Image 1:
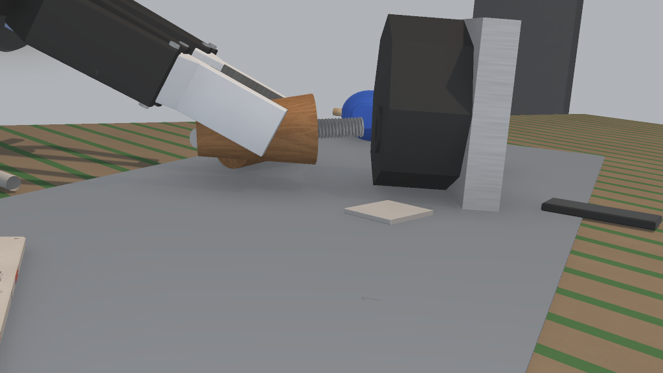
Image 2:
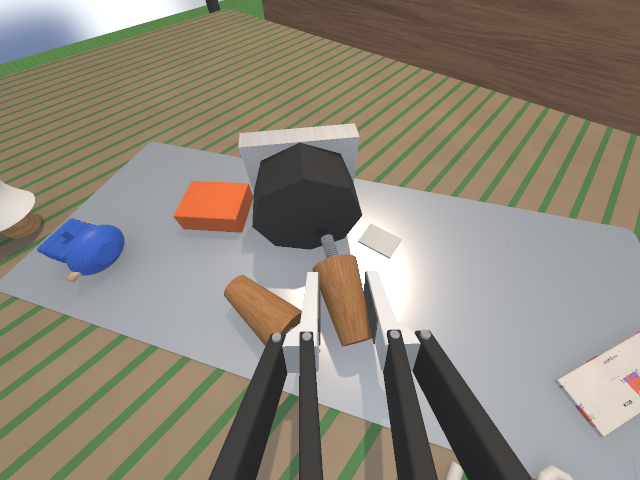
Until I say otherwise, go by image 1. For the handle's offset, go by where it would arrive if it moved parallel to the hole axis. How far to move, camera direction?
3.8 mm away from the camera.

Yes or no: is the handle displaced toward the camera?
Yes

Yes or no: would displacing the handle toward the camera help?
No

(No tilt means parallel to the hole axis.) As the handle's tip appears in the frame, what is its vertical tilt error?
Tip tilted up

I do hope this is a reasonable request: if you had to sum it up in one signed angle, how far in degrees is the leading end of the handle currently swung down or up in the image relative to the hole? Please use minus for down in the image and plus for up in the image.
+6°

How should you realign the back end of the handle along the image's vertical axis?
Tilt it up

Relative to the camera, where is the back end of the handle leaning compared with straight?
Toward the camera

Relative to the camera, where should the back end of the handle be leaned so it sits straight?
Away from the camera

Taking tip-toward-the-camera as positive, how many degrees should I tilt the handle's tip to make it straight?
6 degrees
